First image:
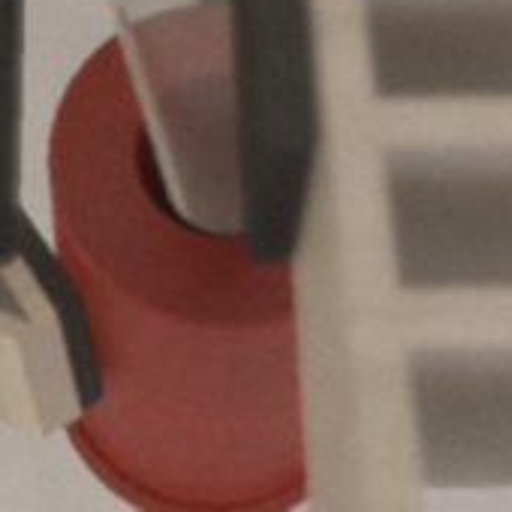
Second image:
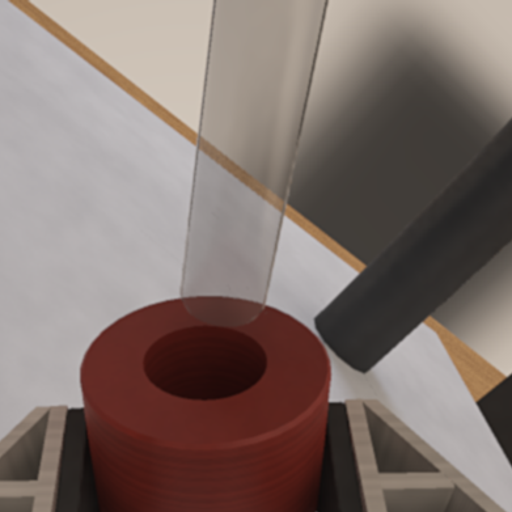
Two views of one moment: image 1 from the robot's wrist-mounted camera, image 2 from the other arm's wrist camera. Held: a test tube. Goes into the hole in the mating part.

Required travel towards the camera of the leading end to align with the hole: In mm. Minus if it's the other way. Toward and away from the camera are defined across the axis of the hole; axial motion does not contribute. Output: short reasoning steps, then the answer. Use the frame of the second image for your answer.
The second image: leading end at (221, 303), hole at (205, 360)
The first image: leading end at (230, 177), hole at (220, 153)
Let g be the gap along the axis, d the offset away from the second image's camera, and s the offset to the right in the second image
s ≈ 1.8 mm
In the second image it looks 5.9 mm out along the axis: 0.8 g + 0.6 d - 0.01 s = 5.9
In the first image it looks -1.6 mm out along the axis: 0.45 g - 0.72 d - 0.53 s = -1.6
Solving: g = 4.6 mm, d = 3.8 mm
So: 3.8

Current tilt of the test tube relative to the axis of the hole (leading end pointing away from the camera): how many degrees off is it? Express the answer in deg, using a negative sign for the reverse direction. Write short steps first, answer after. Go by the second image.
If it were straight, the test tube would be seen about 57° from end-on
It's seen about 55° from end-on
Its back end leans 57 - 55 = 2° towards the camera, so its leading end points away from the camera
So: 2

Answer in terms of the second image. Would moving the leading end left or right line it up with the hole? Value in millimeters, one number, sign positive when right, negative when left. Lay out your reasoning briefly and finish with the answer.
Leading end at (221, 303), hole at (205, 360)
Gap along the axis ≈ 4.6 mm
Pushed straight in, it lands at (222, 339)
Its miss has a component of 17.3 px right
Scale that way ≈ 9.55 px/mm
Offset = 17.3 / 9.55 = 1.8 mm
So: -1.8
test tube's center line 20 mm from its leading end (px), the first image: (195, 41)
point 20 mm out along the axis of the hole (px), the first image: (229, 12)
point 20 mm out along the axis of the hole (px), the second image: (200, 175)
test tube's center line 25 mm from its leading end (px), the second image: (262, 51)
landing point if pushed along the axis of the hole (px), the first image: (228, 206)
